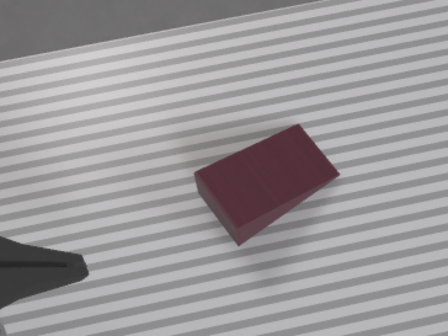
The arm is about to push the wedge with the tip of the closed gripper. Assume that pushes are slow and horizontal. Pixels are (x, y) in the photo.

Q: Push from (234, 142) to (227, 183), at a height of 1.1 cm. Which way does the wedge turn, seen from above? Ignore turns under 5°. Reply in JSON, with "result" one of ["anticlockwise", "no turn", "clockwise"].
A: {"result": "anticlockwise"}
